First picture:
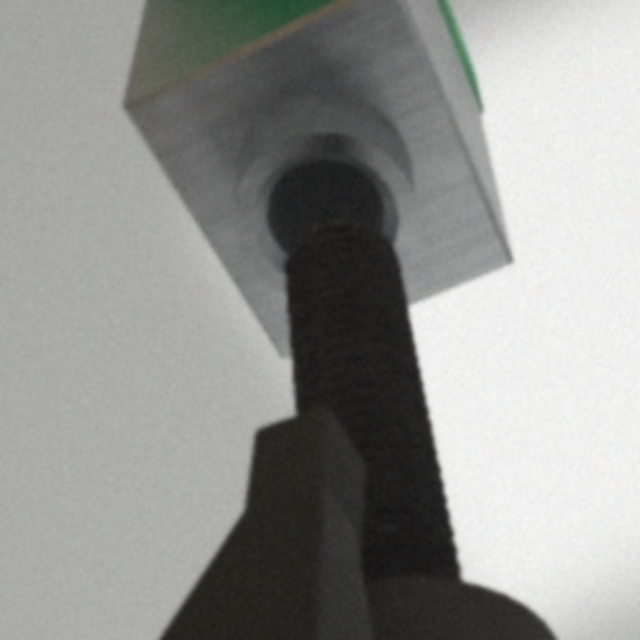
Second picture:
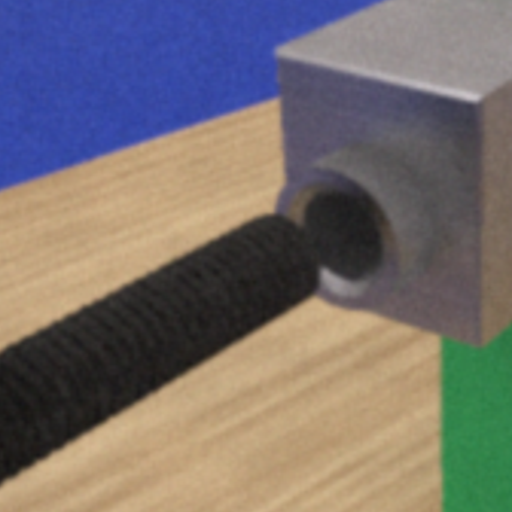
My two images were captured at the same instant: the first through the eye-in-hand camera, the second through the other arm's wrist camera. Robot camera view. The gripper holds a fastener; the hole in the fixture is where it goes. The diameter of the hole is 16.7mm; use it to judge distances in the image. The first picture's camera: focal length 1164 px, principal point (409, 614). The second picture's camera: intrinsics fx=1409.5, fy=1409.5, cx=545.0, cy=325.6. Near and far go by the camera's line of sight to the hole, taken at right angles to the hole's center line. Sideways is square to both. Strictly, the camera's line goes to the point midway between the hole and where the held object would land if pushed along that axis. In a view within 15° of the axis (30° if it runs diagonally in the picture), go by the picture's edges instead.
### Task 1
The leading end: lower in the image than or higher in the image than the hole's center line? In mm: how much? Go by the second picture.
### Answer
Higher, 2 mm

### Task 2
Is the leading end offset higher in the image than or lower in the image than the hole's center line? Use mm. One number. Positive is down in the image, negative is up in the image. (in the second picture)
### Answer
-2
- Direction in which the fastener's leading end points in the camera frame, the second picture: [0.53, -0.41, 0.75]
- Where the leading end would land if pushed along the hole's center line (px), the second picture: (327, 230)
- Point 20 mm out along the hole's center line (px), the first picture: (328, 303)
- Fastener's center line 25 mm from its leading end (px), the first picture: (357, 380)
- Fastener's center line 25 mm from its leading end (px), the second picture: (174, 318)
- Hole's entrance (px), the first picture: (325, 222)
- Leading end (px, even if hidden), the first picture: (342, 270)
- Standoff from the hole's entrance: 11 mm
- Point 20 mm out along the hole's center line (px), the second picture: (259, 289)
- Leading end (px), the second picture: (286, 256)

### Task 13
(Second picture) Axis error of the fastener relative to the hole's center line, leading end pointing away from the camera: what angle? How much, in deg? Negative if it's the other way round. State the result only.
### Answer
-2

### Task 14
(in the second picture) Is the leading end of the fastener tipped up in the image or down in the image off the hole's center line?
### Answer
Down

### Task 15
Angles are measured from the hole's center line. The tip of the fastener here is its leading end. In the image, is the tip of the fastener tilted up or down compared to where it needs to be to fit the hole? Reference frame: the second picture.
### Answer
down
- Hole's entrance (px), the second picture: (335, 240)
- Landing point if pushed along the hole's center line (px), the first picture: (340, 227)
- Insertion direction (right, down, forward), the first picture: [-0.06, -0.74, 0.67]
